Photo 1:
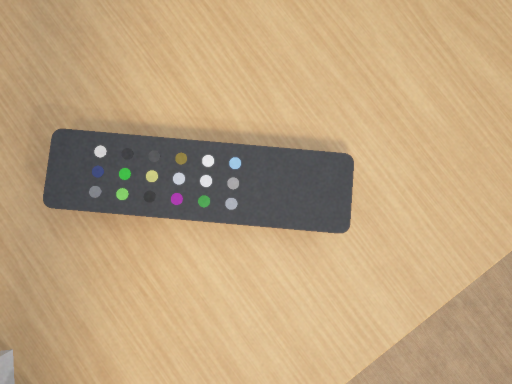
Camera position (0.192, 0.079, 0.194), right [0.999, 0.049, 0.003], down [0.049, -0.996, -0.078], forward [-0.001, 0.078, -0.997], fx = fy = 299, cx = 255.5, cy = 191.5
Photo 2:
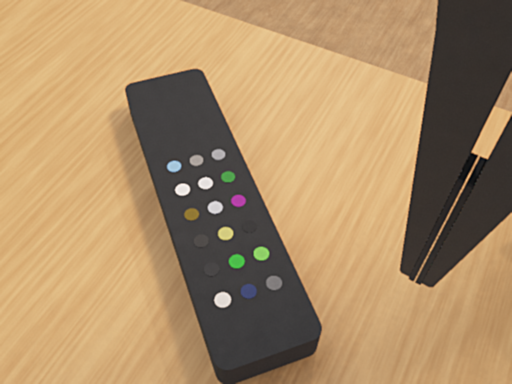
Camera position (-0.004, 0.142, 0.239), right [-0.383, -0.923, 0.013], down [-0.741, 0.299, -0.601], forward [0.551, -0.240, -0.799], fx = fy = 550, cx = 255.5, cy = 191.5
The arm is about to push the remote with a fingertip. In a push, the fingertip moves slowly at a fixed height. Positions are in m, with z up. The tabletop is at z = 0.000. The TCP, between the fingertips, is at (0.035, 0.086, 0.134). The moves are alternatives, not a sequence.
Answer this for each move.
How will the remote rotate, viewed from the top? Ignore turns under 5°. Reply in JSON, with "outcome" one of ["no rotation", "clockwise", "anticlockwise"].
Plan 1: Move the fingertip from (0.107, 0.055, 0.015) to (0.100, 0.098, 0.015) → {"outcome": "clockwise"}
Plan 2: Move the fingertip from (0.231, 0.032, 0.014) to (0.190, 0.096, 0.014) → {"outcome": "anticlockwise"}
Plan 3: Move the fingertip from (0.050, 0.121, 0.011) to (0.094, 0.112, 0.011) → {"outcome": "no rotation"}
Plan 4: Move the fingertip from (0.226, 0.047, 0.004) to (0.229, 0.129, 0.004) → {"outcome": "anticlockwise"}
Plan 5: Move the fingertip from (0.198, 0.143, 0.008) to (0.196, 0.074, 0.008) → {"outcome": "clockwise"}
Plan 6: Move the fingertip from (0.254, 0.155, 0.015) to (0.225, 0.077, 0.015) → {"outcome": "clockwise"}
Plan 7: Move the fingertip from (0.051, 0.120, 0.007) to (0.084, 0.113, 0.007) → {"outcome": "no rotation"}
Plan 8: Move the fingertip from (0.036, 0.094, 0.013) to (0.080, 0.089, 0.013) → {"outcome": "no rotation"}
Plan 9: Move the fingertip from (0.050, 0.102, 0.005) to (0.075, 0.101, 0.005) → {"outcome": "no rotation"}
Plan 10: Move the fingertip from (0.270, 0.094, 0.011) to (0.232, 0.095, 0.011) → {"outcome": "no rotation"}
